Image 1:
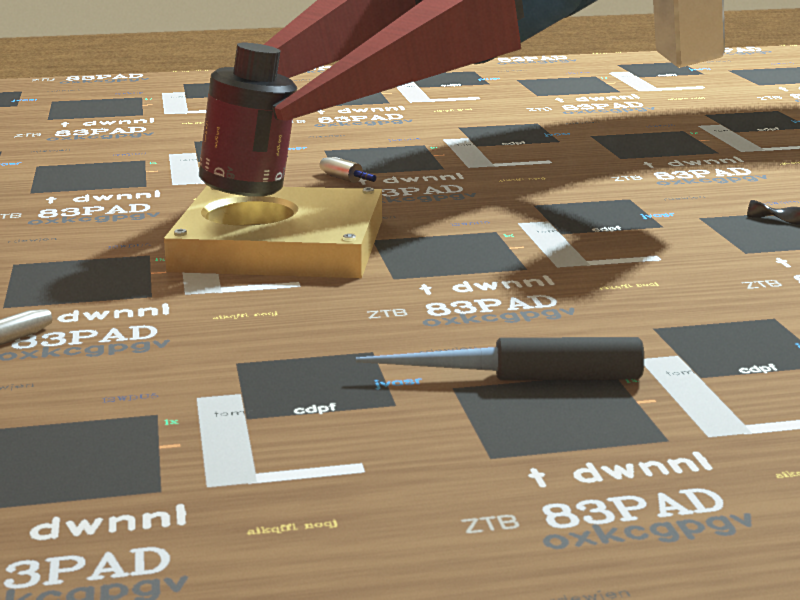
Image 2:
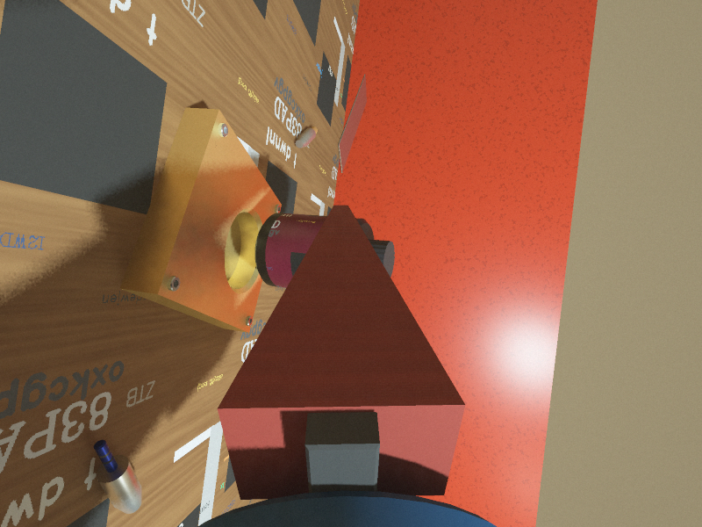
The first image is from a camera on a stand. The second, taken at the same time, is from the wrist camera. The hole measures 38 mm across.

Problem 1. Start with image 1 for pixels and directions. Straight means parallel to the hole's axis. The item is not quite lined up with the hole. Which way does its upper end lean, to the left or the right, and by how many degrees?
To the right, 10°

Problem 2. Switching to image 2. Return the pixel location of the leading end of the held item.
(273,249)

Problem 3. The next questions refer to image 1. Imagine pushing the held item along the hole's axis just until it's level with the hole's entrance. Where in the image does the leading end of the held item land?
(241,212)

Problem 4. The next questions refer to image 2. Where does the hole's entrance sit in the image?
(246,251)

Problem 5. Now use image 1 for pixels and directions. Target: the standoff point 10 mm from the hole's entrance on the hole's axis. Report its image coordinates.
(248,188)

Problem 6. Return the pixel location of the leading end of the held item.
(240,184)

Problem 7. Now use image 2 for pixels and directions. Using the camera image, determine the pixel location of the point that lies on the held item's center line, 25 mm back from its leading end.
(319,254)

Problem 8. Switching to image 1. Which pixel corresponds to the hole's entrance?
(249,210)

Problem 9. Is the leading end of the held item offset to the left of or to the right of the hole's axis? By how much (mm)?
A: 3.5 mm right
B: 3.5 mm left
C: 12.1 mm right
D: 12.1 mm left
B

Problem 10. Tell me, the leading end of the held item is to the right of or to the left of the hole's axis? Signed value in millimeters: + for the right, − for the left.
-3.5

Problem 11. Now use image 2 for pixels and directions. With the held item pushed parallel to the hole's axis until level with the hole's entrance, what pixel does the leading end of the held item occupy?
(250,246)

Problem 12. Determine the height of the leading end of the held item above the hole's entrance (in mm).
12.5

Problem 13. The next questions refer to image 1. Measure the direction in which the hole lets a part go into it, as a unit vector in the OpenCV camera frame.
[0.00, 0.93, 0.37]

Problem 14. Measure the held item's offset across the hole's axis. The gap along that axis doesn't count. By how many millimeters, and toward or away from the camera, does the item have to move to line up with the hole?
2.8 mm away from the camera.

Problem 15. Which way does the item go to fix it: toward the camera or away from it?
Away from the camera, 2.8 mm.

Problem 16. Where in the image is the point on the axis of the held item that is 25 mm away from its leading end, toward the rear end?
(247,127)

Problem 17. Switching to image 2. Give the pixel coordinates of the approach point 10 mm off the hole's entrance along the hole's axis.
(265,253)

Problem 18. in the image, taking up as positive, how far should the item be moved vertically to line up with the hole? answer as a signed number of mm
-2.5 mm

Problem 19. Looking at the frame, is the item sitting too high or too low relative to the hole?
Too high
